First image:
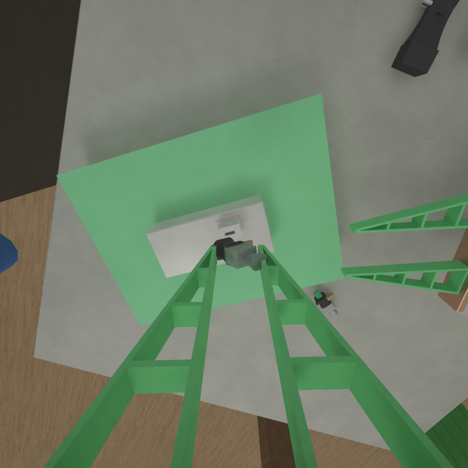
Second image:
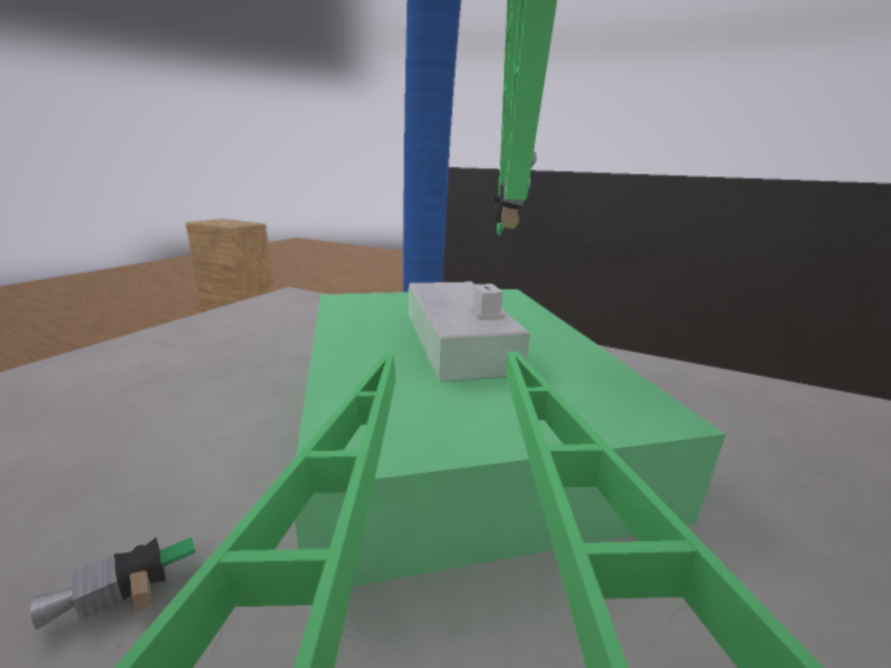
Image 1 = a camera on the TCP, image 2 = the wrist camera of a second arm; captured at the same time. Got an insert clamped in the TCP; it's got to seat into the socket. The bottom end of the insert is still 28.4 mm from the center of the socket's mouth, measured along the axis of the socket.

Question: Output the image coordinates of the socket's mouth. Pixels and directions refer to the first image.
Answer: (229, 233)

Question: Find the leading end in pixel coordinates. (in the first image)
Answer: (215, 245)

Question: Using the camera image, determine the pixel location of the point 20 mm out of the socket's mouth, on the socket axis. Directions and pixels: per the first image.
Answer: (229, 245)

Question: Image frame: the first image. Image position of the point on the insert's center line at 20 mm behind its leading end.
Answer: (233, 252)

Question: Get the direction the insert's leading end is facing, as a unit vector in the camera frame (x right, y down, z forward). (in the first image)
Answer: [-0.55, -0.15, 0.82]

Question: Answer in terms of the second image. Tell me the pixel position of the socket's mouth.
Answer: (487, 288)

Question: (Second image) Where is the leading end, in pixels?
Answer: (498, 230)

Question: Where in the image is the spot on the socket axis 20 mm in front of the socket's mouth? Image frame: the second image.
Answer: (490, 249)

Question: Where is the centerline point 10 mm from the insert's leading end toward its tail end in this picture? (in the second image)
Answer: (504, 214)

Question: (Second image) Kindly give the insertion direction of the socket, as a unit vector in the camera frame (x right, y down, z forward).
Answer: [-0.04, 0.93, 0.37]

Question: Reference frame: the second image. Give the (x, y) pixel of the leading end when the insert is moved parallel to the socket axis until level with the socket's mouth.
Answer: (494, 284)

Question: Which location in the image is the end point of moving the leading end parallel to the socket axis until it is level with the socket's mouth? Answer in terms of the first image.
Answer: (218, 228)

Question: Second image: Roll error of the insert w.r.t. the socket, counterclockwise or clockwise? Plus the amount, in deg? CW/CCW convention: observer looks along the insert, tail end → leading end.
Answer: 14° clockwise

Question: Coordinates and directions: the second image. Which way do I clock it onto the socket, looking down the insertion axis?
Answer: Counterclockwise

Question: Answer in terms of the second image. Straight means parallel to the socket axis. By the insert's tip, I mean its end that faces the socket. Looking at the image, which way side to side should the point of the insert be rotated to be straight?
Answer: Right

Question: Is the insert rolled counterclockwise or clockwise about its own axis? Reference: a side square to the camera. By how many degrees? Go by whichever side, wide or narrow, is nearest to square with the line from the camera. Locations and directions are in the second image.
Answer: Unclear from this view: somewhere between 14° clockwise and 31° counterclockwise. A closer look or another angle would help.

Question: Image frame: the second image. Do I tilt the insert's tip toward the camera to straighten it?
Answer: Yes.

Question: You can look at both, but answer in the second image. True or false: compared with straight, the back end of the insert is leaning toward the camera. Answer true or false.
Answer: true

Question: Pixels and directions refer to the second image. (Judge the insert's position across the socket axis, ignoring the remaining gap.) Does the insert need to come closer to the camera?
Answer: Yes.

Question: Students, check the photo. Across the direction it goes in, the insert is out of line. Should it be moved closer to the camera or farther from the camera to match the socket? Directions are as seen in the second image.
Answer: Closer

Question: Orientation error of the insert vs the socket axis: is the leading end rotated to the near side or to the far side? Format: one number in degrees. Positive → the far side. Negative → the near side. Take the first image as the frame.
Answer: 16

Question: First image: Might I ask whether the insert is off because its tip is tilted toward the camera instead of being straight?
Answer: No
